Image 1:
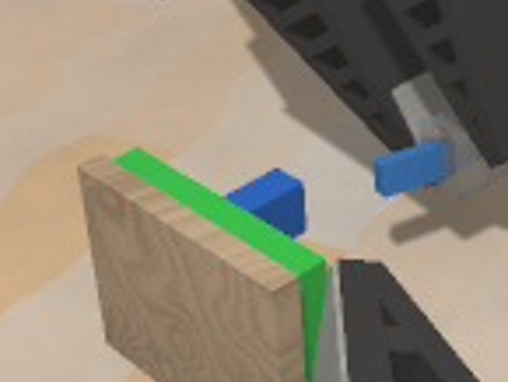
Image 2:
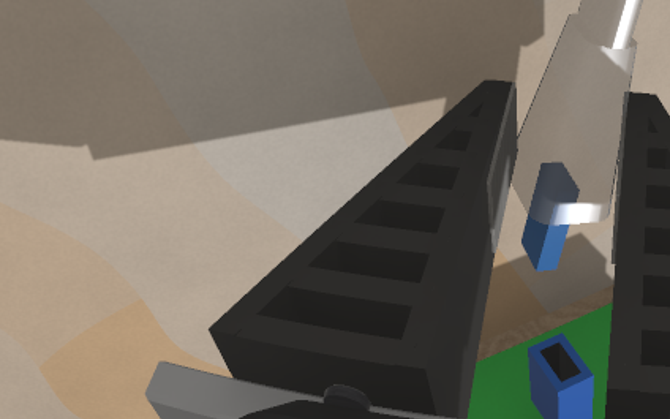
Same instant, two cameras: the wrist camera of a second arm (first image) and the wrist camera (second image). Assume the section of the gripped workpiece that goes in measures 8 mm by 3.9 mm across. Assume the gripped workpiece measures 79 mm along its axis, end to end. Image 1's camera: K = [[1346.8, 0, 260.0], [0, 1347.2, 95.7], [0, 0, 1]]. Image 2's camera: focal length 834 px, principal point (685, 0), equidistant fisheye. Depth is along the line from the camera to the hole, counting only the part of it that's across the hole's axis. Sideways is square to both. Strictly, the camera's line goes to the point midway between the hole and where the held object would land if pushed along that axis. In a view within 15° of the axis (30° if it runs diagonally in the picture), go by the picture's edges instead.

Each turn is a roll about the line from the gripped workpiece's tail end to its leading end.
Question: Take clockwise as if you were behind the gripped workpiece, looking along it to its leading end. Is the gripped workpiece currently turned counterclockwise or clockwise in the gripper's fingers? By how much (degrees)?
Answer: 28° counterclockwise
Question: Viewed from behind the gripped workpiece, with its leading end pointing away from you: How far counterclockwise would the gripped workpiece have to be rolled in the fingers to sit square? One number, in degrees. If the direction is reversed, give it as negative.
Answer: -28
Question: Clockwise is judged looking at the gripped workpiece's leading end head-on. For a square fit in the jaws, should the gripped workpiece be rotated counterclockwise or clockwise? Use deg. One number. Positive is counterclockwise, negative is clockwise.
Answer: 28
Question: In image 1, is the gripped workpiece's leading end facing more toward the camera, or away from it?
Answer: toward
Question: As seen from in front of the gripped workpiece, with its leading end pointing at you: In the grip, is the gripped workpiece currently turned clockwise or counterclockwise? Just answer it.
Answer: clockwise
